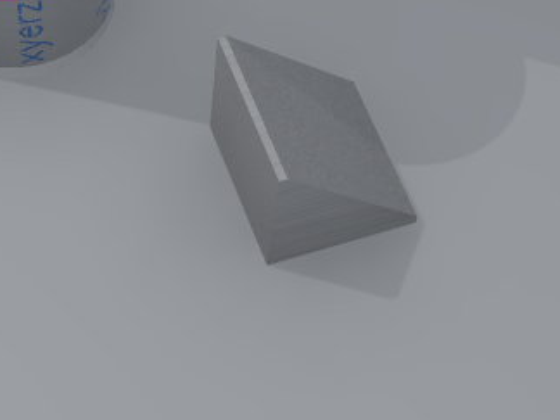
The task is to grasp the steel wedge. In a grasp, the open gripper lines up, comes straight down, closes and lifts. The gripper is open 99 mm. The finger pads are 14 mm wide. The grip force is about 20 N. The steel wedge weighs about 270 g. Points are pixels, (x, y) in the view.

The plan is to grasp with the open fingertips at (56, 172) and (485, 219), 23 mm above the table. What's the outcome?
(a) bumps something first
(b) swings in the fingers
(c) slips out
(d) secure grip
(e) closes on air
b
